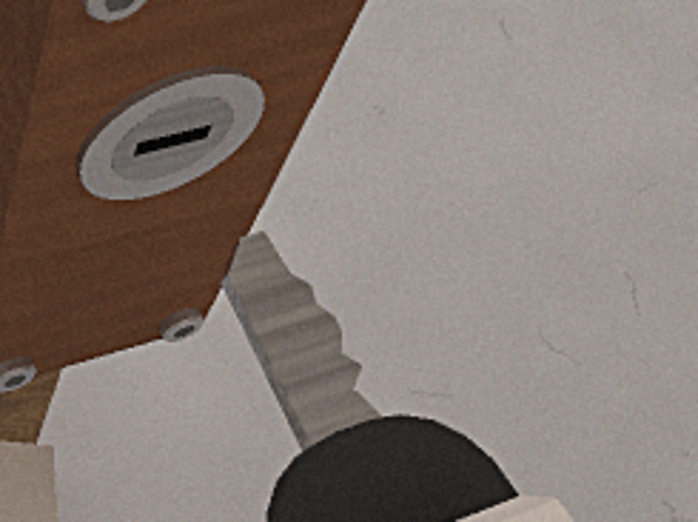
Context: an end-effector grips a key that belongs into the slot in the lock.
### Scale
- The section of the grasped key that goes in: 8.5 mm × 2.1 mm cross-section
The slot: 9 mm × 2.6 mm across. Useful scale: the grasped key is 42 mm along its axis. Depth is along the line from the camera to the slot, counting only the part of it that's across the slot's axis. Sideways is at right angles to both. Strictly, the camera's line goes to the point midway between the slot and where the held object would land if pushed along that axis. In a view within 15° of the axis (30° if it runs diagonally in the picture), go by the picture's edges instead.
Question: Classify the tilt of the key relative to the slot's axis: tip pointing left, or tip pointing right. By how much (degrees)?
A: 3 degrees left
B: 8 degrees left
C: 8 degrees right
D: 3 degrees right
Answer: D
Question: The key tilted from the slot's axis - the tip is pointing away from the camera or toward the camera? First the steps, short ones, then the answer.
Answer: If it were straight, the key would be seen about 67° from end-on
It's seen about 76° from end-on
Its rear end leans 76 - 67 = 9° away from the camera, so its tip points toward the camera
Answer: toward
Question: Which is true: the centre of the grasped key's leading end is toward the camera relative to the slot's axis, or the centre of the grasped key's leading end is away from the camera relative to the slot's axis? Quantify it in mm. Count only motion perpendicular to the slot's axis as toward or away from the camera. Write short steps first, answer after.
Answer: Tip at [248, 238], slot at [172, 140]
Gap along the axis ≈ 17.3 mm
Pushed straight in, it lands at [171, 101]
Its miss has a component of 34.9 px toward the camera
Scale that way ≈ 4.56 px/mm
Offset = 34.9 / 4.56 = 7.7 mm
Answer: 7.7 mm toward
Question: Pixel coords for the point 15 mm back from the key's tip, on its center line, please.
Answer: [322, 384]
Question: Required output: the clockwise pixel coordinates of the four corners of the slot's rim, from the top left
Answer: [137, 142], [212, 123], [206, 138], [133, 156]
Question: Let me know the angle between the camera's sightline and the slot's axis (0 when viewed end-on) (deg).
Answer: 62
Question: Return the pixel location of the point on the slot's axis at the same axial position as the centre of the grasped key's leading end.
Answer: [246, 273]
